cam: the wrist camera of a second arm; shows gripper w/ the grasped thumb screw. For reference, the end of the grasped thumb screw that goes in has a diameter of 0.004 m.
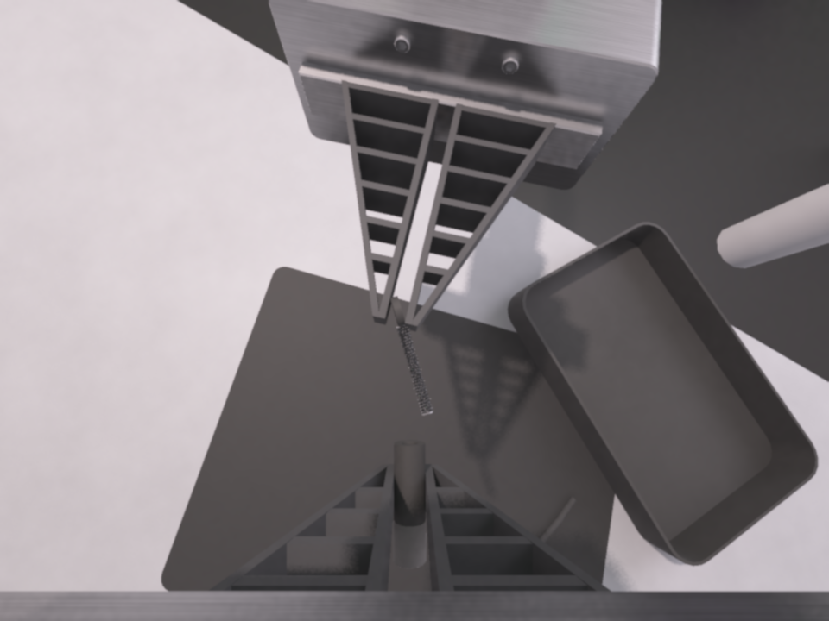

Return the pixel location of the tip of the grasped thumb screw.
(427,413)
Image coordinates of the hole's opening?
(409,442)
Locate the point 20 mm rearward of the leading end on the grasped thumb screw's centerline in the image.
(408,348)
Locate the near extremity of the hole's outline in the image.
(409,444)
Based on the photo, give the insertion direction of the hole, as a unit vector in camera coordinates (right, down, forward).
[0.00, 0.99, -0.16]
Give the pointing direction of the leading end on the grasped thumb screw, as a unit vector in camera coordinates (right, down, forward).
[0.28, 0.95, -0.15]
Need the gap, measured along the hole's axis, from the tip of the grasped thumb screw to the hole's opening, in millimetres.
8 mm
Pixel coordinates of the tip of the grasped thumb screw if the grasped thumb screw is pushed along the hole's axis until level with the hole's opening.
(428,441)
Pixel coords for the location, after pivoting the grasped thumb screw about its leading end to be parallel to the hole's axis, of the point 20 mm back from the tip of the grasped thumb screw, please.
(427,346)
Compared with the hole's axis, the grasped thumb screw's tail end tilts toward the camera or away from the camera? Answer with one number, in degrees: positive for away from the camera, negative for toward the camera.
-1
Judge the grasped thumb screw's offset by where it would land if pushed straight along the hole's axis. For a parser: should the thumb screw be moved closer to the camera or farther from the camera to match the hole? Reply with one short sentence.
It should be moved closer to the camera.
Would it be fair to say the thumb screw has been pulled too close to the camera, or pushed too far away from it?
pushed
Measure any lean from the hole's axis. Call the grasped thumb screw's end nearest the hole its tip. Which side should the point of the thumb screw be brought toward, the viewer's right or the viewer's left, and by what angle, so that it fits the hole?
The viewer's left, 16°
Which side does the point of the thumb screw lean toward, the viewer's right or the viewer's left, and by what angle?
The viewer's right, 16°
